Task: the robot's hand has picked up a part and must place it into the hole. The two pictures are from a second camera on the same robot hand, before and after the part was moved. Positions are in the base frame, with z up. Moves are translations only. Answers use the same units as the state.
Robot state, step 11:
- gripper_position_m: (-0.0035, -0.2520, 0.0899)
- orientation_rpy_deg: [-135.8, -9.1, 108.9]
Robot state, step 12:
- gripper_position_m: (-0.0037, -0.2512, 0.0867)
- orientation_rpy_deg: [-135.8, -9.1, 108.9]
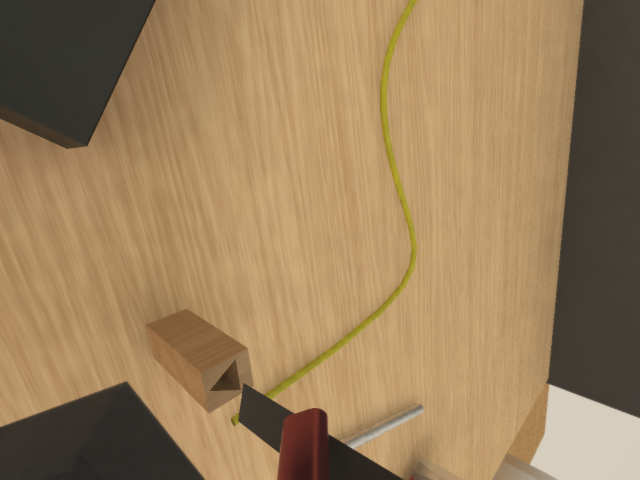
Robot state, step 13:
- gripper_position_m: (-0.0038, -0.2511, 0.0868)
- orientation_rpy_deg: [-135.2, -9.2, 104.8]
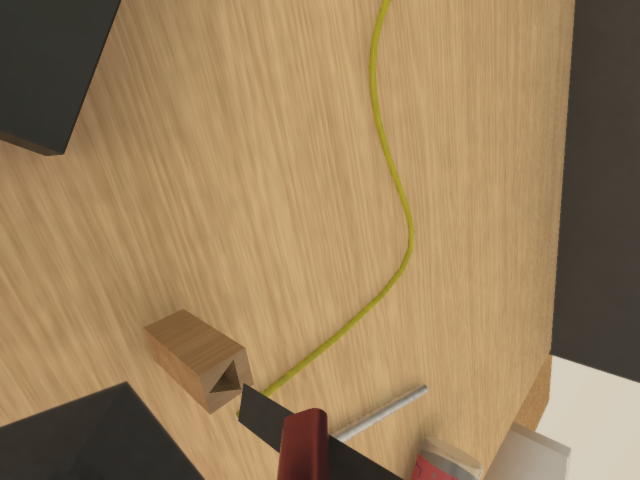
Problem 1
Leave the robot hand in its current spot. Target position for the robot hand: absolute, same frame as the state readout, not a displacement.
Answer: (-0.0038, -0.2511, 0.0868)

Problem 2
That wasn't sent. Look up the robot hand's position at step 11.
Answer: (-0.0035, -0.2520, 0.0899)

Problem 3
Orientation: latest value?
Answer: [-135.2, -9.2, 104.8]

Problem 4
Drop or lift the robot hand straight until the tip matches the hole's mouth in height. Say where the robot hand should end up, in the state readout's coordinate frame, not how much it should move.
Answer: (-0.0038, -0.2511, 0.0757)
